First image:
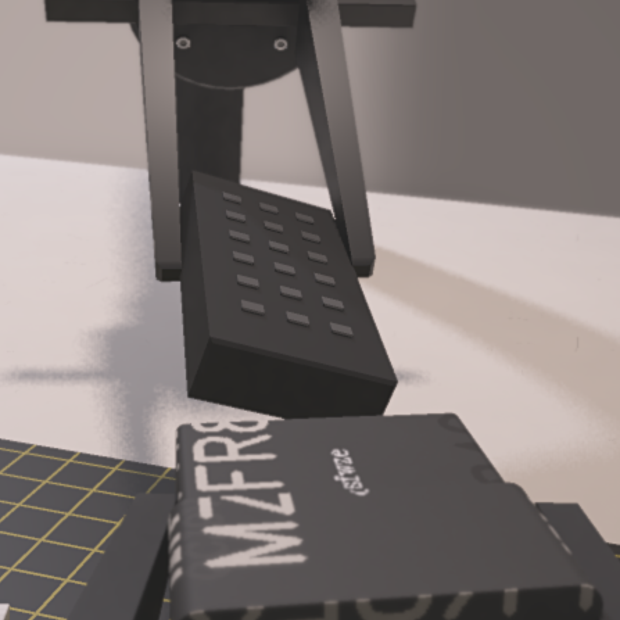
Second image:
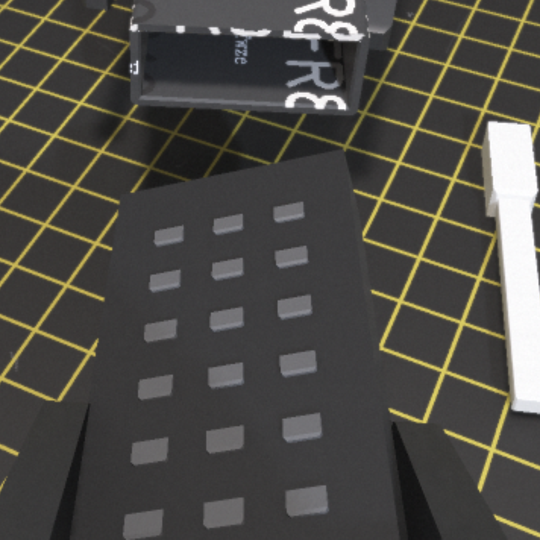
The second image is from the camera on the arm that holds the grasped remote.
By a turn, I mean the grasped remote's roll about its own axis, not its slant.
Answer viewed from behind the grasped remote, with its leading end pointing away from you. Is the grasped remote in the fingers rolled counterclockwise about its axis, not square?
Yes
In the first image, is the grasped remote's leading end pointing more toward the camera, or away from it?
Toward
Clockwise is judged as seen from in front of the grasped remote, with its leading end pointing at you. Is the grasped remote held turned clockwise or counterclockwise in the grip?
Clockwise
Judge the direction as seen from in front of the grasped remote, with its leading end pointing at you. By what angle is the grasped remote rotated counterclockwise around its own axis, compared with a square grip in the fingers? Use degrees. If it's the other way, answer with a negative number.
-17
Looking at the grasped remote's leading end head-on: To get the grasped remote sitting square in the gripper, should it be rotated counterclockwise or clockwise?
Counterclockwise
